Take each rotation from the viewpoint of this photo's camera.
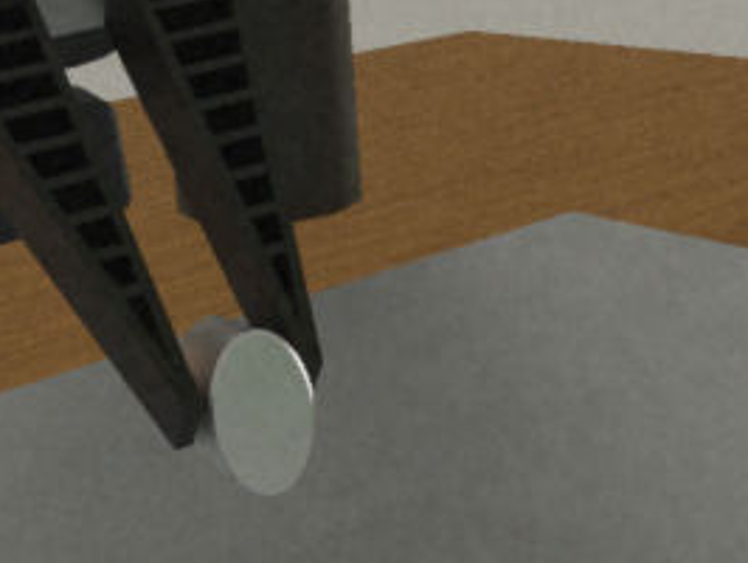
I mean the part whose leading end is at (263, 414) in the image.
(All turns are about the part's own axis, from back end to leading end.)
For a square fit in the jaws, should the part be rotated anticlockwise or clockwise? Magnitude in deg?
8° anticlockwise

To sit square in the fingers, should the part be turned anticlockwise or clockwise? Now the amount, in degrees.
8° anticlockwise
